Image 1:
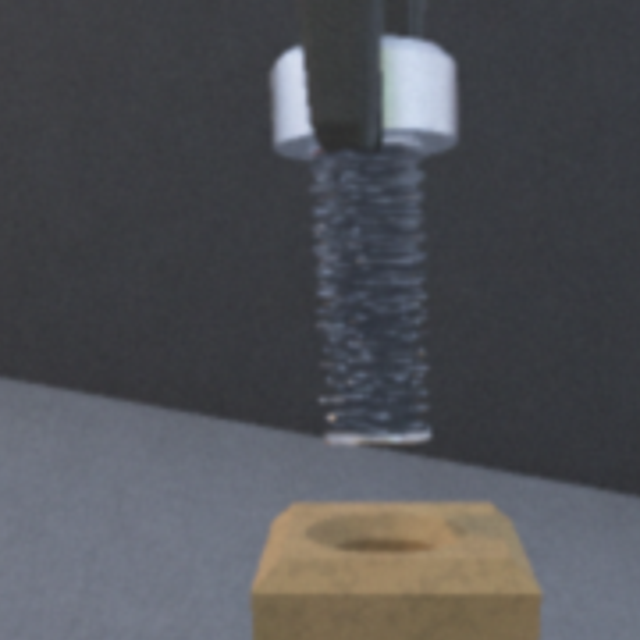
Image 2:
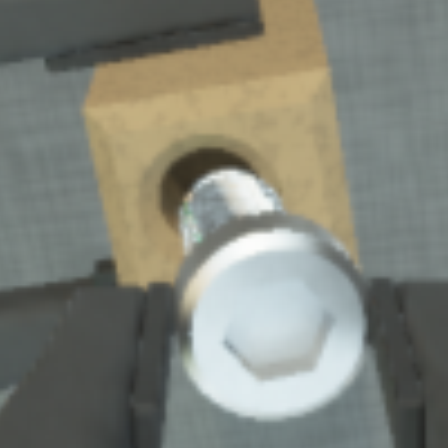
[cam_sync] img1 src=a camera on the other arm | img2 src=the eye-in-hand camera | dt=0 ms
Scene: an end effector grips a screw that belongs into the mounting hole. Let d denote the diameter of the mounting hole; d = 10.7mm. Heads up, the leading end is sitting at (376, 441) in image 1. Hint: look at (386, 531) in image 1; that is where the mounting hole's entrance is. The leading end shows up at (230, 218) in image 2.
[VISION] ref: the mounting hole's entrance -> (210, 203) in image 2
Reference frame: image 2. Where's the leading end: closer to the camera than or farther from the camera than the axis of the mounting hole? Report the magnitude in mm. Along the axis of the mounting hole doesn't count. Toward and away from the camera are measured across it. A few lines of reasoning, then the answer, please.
Image 2: leading end at (230, 218), mounting hole at (210, 203)
Image 1: leading end at (376, 441), mounting hole at (386, 531)
Let g be the gap along the axis, d the offset away from image 2's camera, and s the offset to the right in image 2
s ≈ 2.1 mm
In image 2 it looks 1.3 mm out along the axis: 0.33 g + 0.94 d - 0.02 s = 1.3
In image 1 it looks 8.0 mm out along the axis: 0.97 g - 0.05 d + 0.24 s = 8.0
Solving: g = 7.7 mm, d = -1.3 mm
Answer: 1.3 mm closer

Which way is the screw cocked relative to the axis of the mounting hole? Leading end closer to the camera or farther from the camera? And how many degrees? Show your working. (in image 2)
Leading end at (230, 218)
30 mm back along its center line: (276, 325)
If it were straight, that would be at (229, 348)
The difference has a component of 22.5 px closer to the camera
At about 11.74 px/mm, that's 22.5 / 11.74 = 1.9 mm
Its rear end leans asin(1.9 / 30) = 4° that way, so its leading end points farther from the camera
Answer: 4° farther

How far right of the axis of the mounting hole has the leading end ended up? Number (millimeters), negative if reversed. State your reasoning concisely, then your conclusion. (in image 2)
Leading end at (230, 218), mounting hole at (210, 203)
Gap along the axis ≈ 7.7 mm
Pushed straight in, it lands at (231, 192)
Its miss has a component of 20.4 px right
Scale that way ≈ 9.93 px/mm
Offset = 20.4 / 9.93 = 2.1 mm
Answer: 2.1

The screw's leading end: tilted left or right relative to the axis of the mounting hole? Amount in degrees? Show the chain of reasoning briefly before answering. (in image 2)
Leading end at (230, 218)
30 mm back along its center line: (276, 325)
If it were straight, that would be at (229, 348)
The difference has a component of 46.0 px right
At about 12.83 px/mm, that's 46.0 / 12.83 = 3.6 mm
Its rear end leans asin(3.6 / 30) = 7° that way, so its leading end points left
Answer: 7° left

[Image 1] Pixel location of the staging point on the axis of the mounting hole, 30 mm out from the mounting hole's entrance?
(387, 170)

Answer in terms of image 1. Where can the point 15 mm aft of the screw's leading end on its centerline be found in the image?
(370, 265)

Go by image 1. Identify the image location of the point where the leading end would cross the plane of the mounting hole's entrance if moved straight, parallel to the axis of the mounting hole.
(376, 525)

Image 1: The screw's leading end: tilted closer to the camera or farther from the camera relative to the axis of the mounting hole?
closer

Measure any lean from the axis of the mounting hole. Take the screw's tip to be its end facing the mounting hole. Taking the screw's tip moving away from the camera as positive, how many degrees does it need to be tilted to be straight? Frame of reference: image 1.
7°

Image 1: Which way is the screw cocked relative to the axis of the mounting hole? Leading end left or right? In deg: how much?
2° right

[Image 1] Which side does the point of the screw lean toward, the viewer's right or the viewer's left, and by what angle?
The viewer's right, 2°
